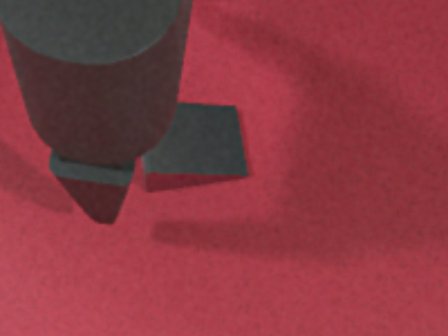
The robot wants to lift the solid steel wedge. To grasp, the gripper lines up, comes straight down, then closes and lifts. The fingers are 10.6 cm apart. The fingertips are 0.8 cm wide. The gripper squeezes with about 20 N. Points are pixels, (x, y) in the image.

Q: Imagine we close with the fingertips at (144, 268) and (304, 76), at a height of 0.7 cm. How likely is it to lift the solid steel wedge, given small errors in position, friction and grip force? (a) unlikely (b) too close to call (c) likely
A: a
